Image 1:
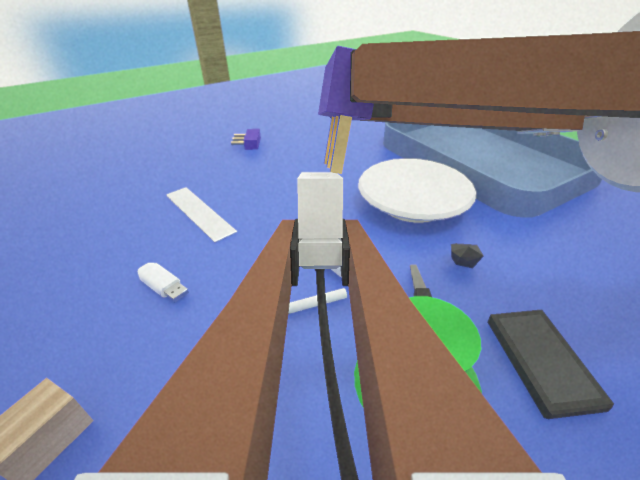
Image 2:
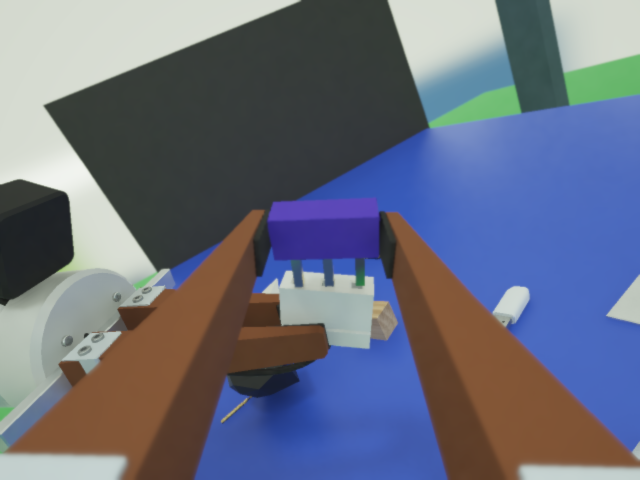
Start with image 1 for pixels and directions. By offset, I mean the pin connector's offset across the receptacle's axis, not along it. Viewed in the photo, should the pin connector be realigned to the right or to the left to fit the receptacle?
Left
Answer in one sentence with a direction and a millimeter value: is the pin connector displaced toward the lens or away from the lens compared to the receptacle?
It is displaced 1.4 mm away from the lens.
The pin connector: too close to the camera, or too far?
Too far
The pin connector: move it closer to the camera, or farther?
Closer
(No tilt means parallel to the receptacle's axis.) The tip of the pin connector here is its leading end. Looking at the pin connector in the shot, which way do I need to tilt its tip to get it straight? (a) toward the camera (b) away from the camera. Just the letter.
a
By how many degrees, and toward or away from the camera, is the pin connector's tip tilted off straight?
4 degrees, away from the camera.
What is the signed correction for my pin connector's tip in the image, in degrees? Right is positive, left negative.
10°
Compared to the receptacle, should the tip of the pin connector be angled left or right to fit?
Right.
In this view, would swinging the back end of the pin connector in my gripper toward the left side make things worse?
No
